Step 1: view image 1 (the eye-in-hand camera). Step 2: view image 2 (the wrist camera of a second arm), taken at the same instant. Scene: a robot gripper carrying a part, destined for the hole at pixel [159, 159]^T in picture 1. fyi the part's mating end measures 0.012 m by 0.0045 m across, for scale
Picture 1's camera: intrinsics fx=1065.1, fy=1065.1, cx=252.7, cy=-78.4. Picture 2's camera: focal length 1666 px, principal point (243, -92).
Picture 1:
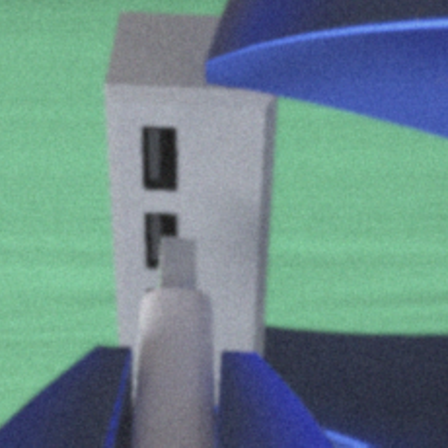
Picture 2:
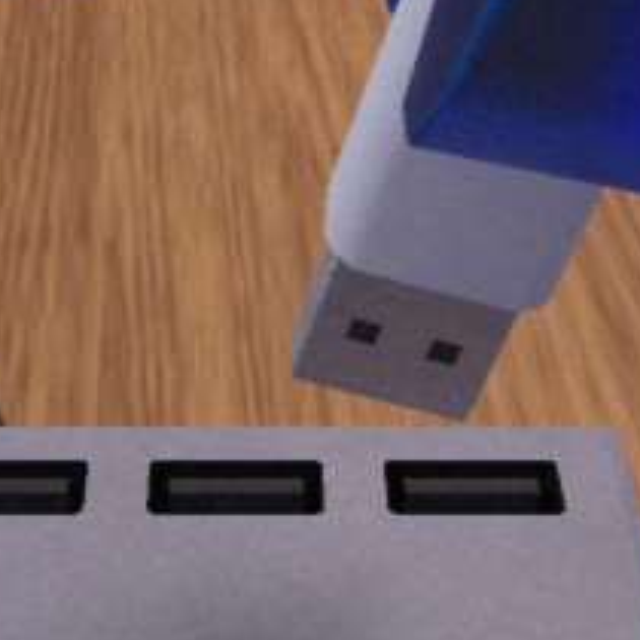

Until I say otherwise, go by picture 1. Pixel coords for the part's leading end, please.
(175, 275)
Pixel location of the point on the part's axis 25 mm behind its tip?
(171, 414)
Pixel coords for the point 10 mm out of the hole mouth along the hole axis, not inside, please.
(152, 214)
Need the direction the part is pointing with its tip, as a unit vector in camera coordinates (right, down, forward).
[-0.06, -0.31, 0.95]
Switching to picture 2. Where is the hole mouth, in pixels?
(473, 486)
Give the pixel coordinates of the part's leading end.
(377, 376)
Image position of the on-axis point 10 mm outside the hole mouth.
(482, 380)
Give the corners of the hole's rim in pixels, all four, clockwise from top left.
(382, 459), (555, 459), (567, 514), (388, 514)
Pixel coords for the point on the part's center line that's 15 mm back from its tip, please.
(450, 210)
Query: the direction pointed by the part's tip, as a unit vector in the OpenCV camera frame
[-0.26, 0.82, 0.51]
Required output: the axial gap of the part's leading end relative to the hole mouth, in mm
13.5 mm
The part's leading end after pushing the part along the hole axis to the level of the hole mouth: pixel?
(370, 523)
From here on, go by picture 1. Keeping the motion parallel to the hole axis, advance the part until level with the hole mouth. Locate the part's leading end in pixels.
(183, 198)
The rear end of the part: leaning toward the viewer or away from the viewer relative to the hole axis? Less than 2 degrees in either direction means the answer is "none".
Toward
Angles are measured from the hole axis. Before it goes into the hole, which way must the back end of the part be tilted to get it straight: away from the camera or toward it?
The back end must be tilted 15° away from the camera.
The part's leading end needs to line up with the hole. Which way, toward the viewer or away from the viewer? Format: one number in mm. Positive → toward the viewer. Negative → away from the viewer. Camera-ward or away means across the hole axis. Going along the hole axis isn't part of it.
7.2
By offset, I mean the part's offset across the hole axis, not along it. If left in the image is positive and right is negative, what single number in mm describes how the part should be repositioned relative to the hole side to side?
+4.0 mm
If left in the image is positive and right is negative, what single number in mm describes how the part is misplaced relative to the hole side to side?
-4.0 mm
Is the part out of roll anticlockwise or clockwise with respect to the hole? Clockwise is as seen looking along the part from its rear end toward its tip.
Clockwise
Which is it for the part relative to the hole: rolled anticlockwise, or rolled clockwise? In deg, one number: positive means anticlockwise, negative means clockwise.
-5
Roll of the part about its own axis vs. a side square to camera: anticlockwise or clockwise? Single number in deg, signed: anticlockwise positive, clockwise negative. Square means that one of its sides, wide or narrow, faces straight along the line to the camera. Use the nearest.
-4
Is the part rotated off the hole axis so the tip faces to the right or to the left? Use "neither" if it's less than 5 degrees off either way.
neither
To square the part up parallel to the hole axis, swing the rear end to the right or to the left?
Left
